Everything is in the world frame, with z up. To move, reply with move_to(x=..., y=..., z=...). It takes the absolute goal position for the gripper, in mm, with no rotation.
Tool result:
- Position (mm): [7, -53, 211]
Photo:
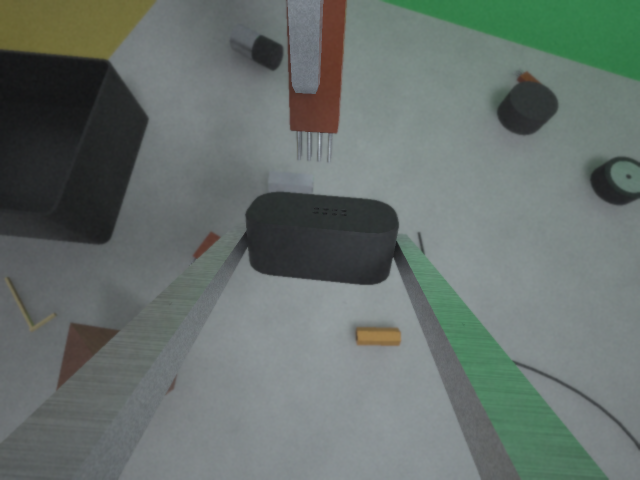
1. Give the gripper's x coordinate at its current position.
7 mm
